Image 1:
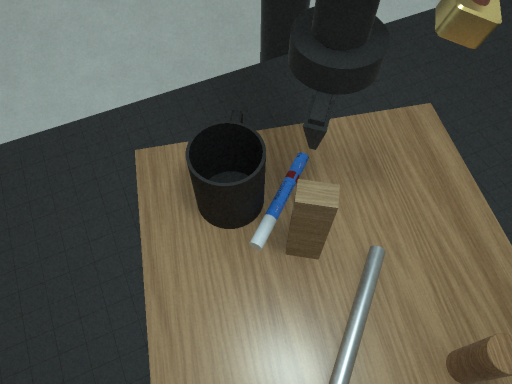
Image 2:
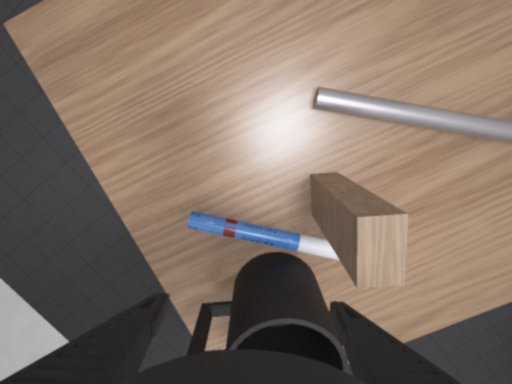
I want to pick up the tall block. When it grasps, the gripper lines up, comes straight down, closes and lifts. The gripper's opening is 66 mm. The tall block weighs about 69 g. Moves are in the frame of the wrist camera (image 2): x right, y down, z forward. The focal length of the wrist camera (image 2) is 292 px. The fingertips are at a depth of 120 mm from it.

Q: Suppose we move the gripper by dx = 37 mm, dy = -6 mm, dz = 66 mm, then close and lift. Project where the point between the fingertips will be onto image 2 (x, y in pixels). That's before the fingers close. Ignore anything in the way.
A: [310, 254]

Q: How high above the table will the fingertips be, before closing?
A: 86 mm

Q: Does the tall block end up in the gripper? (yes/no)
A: no

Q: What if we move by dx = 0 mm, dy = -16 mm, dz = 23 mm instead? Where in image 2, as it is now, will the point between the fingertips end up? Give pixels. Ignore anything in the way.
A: [250, 252]

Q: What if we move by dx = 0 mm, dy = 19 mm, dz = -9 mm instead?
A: [249, 362]
